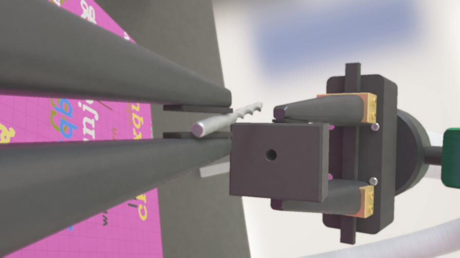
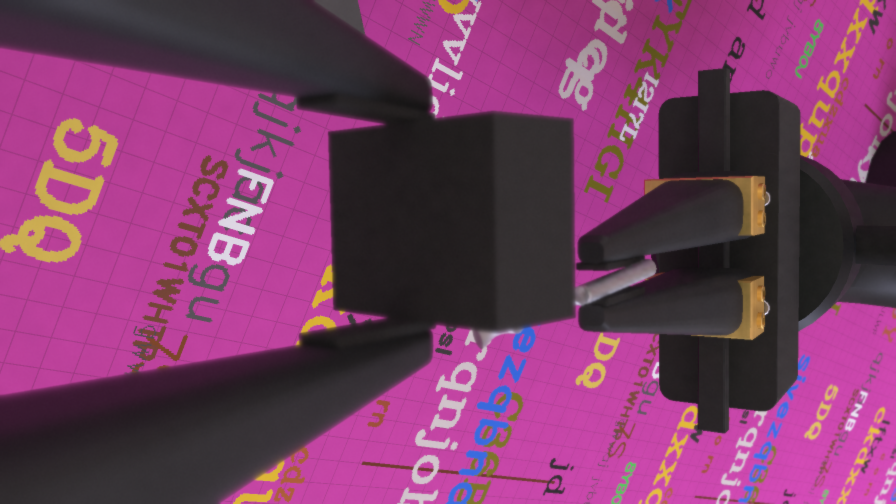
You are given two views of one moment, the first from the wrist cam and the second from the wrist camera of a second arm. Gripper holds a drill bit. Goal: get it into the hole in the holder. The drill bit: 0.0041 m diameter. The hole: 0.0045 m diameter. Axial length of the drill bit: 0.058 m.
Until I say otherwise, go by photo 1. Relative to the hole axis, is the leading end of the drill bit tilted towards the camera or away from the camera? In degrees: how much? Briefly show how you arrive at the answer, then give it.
Leading end at (260, 106)
50 mm back along its center line: (209, 125)
If it were straight, that would be at (208, 98)
The difference has a component of 1.4 px away from the camera
At about 3.27 px/mm, that's 1.4 / 3.27 = 0.4 mm
Its tail end leans asin(0.4 / 50) = 0° that way
Final answer: 0°
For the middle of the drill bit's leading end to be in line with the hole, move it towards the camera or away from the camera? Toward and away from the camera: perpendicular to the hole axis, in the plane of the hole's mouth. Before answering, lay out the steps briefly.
Photo 1: leading end at (260, 106), hole at (270, 155)
Photo 2: leading end at (477, 338), hole at (483, 232)
Let g be the gap along the axis, d the offset away from photo 1's camera, and s the offset downward in photo 1
s ≈ -19.5 mm
In photo 1 it looks -1.0 mm out along the axis: 0.27 g + 0.94 d + 0.21 s = -1.0
In photo 2 it looks -2.2 mm out along the axis: 0.68 g - 0.72 d + 0.1 s = -2.2
Solving: g = 2.4 mm, d = 2.6 mm
Final answer: towards
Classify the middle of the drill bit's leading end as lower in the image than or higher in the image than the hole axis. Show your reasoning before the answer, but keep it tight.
Leading end at (260, 106), hole at (270, 155)
Gap along the axis ≈ 2.4 mm
Pushed straight in, it lands at (261, 106)
Its miss has a component of 48.8 px up in the image
Scale that way ≈ 2.5 px/mm
Offset = 48.8 / 2.5 = 19.5 mm
Final answer: higher
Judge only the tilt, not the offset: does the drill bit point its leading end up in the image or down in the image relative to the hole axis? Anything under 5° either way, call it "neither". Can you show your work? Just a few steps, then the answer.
Leading end at (260, 106)
50 mm back along its center line: (209, 125)
If it were straight, that would be at (208, 98)
The difference has a component of 26.4 px down in the image
At about 3.55 px/mm, that's 26.4 / 3.55 = 7.4 mm
Its tail end leans asin(7.4 / 50) = 9° that way, so its leading end points up in the image
Final answer: up
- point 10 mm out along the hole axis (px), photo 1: (263, 157)
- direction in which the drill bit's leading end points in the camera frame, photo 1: [0.35, -0.16, 0.92]
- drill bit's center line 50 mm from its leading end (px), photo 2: (630, 275)
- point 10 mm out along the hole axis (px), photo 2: (521, 229)
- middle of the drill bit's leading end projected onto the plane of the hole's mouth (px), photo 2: (468, 340)
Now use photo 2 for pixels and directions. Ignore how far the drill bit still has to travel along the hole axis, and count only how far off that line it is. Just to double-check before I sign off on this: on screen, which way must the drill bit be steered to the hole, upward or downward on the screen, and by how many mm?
Upward, 18.4 mm
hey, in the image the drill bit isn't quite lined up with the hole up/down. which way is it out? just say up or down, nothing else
down
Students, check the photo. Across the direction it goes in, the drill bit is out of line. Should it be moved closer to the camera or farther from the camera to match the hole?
Closer
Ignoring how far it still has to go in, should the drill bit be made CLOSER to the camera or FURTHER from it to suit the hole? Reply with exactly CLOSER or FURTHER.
CLOSER
